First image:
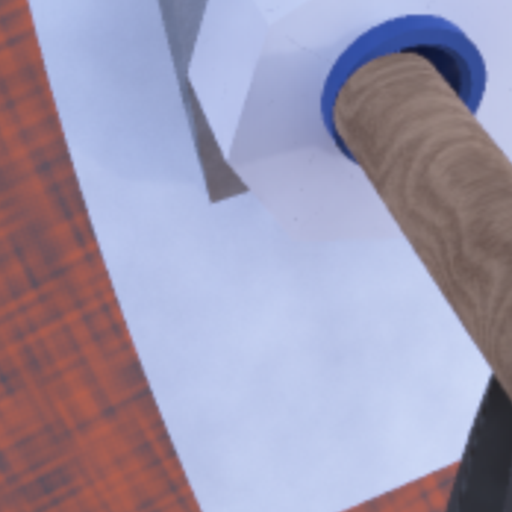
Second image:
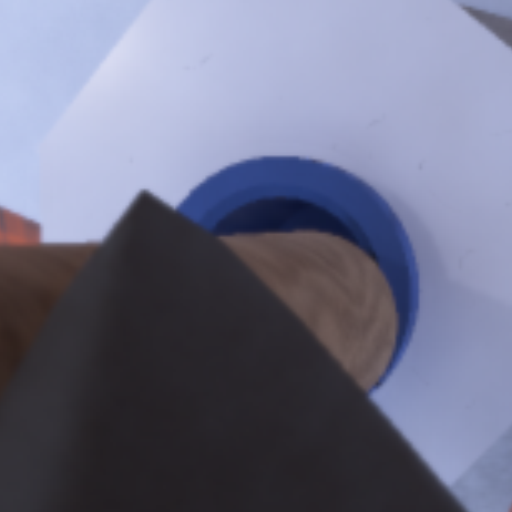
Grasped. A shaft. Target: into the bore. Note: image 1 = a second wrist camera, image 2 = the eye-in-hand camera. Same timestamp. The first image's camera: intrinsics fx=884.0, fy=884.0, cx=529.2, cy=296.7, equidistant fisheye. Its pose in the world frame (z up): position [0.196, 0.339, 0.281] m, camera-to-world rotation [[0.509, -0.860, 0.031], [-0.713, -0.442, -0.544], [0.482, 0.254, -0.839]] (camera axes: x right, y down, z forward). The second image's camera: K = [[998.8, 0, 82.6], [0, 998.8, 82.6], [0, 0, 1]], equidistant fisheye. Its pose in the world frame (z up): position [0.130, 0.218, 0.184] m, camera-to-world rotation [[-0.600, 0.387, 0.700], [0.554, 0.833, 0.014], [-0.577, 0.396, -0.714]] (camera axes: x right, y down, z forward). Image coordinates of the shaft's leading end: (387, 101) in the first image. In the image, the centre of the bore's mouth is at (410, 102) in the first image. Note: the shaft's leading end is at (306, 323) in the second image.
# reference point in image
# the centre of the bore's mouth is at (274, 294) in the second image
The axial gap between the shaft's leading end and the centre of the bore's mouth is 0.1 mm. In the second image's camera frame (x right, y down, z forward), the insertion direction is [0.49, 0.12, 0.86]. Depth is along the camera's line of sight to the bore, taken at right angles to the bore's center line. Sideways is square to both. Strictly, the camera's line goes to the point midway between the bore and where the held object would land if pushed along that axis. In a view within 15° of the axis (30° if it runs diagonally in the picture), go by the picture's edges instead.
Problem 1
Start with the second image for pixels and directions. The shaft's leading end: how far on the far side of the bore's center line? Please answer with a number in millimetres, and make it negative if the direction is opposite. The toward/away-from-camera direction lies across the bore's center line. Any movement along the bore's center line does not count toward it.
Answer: -3.8

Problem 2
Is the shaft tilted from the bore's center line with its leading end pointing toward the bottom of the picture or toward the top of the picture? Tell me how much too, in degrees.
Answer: 0.0 deg

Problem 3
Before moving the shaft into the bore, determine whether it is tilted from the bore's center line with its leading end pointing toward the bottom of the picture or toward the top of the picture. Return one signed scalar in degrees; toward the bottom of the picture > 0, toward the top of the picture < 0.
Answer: 0.0

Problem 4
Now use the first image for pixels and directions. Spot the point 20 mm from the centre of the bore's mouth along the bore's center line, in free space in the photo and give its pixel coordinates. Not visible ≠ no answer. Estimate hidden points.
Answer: (446, 148)

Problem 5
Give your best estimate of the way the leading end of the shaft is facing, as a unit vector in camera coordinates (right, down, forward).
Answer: [-0.50, -0.69, 0.52]

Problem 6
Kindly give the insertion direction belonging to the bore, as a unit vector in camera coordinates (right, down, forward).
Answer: [-0.50, -0.69, 0.52]

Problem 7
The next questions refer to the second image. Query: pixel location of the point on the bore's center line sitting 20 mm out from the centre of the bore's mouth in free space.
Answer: (228, 305)

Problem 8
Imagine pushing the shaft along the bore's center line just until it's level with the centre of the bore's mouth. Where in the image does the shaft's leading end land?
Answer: (306, 323)

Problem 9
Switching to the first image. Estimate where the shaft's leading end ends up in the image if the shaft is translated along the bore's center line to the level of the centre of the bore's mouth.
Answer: (387, 101)

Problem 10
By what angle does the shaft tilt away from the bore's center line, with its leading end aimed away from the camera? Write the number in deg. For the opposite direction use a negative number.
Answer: 0.0

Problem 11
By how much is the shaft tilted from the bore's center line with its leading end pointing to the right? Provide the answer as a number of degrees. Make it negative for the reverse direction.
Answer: 0.0

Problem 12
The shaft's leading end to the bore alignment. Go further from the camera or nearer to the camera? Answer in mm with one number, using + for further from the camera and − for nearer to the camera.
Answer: 5.1
